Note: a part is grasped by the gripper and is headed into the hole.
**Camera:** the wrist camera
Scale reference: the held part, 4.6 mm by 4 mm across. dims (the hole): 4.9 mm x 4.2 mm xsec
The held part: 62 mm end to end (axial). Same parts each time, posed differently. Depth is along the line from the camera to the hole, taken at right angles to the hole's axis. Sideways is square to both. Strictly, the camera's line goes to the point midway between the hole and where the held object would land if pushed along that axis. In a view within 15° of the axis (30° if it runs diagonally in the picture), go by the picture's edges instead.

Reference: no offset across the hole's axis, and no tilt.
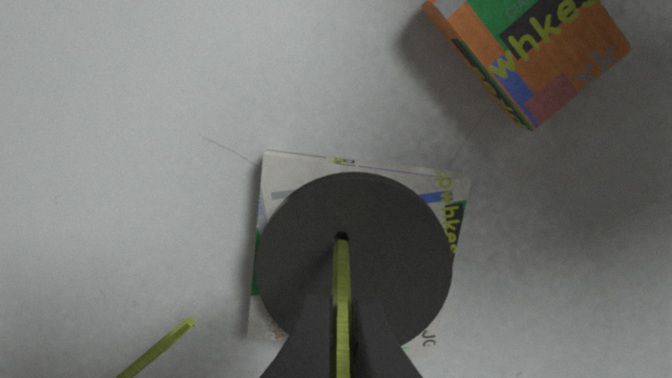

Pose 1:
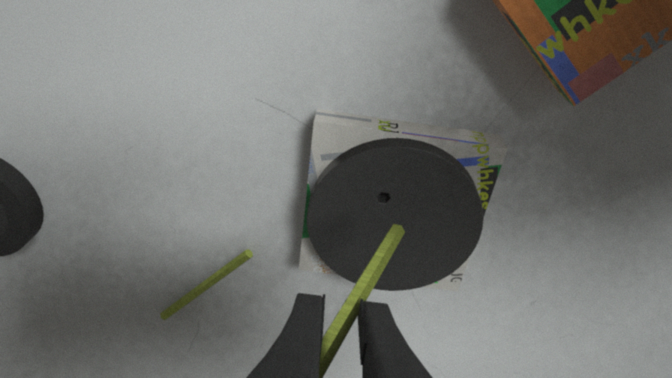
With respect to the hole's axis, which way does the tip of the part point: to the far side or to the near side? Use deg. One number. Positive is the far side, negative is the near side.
5
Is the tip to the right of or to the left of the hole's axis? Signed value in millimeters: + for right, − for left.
3.8
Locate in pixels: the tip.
(397, 230)

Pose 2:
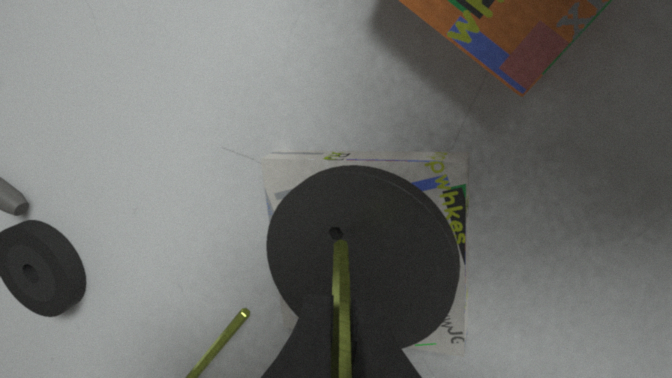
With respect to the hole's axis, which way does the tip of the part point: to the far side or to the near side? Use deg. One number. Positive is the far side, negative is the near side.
15
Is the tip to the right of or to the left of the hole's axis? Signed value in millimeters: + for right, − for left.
3.6
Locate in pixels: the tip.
(341, 245)

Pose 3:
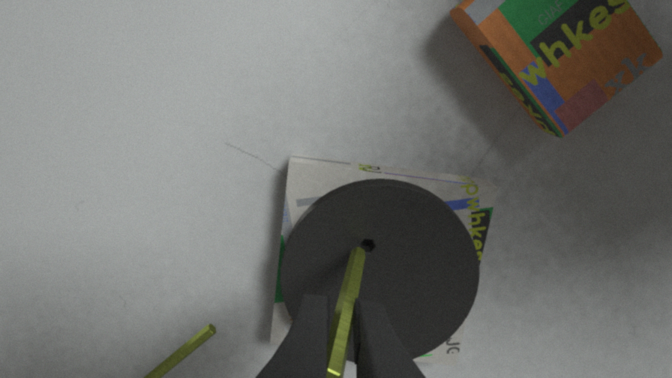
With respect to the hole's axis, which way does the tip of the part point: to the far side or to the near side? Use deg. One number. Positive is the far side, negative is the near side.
4
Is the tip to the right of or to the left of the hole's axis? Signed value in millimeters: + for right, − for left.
-3.0
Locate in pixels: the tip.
(358, 253)

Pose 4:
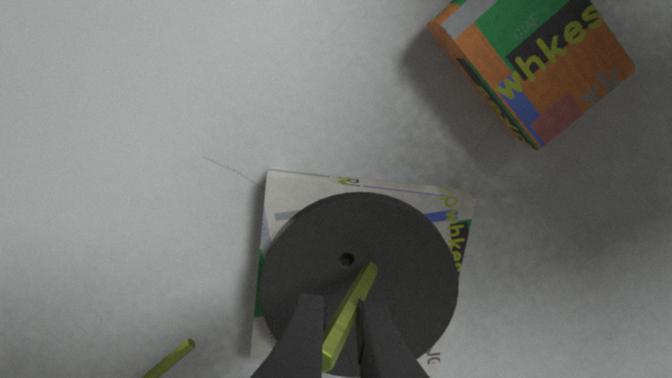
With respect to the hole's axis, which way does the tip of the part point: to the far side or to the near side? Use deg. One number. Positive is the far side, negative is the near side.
13
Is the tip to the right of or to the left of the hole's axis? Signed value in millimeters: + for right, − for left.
6.8
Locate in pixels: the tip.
(370, 268)

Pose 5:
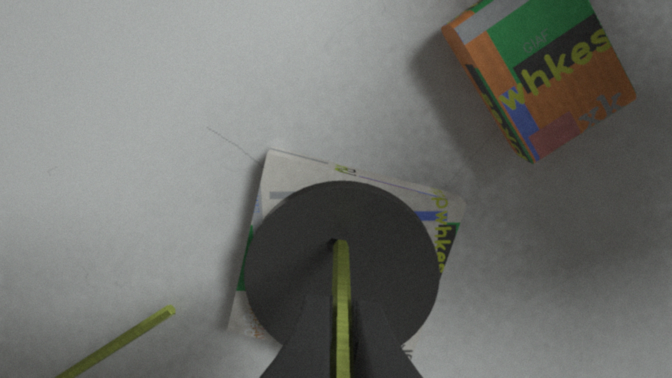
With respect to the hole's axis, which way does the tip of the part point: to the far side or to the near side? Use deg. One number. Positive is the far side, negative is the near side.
0
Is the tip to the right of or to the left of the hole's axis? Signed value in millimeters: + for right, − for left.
2.3
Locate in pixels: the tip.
(341, 245)

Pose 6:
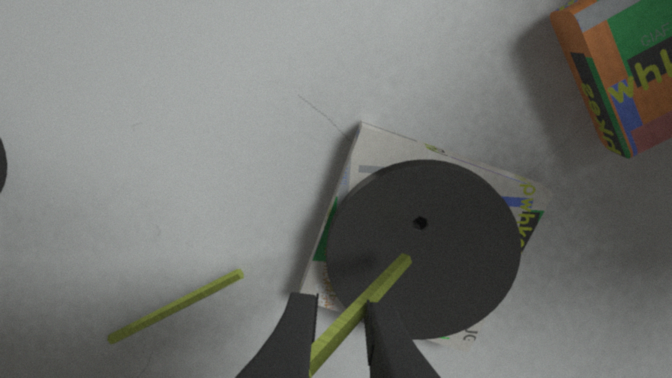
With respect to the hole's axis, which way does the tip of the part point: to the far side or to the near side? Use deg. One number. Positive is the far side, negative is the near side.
15
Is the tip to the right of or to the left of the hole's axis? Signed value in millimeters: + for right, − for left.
-7.6
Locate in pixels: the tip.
(404, 260)

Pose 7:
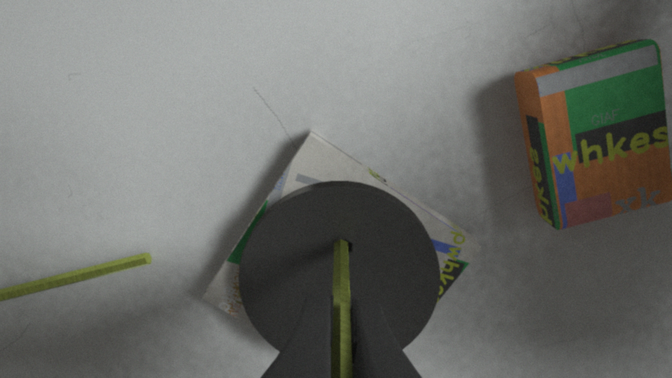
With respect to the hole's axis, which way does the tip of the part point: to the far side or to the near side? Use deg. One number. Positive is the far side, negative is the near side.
0
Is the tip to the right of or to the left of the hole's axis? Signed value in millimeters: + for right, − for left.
-1.0
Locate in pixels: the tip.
(341, 245)
